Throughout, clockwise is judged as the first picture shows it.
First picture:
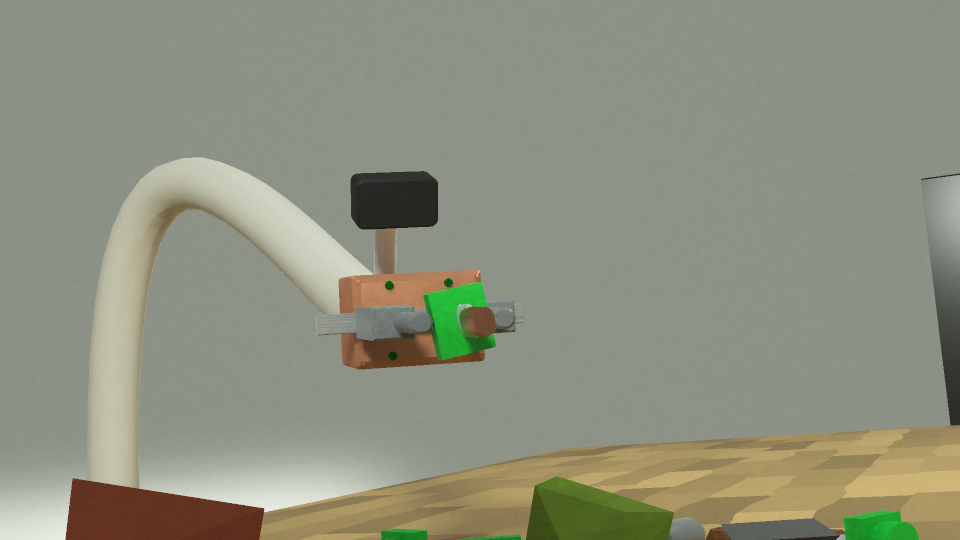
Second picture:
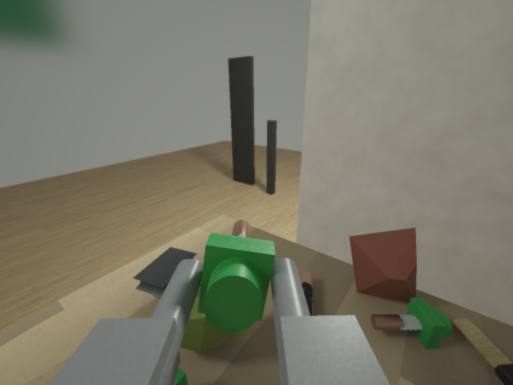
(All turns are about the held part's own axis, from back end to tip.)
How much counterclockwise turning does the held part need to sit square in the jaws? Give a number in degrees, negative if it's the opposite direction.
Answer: -10
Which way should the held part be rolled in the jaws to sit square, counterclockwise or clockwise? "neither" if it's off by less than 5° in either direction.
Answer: clockwise
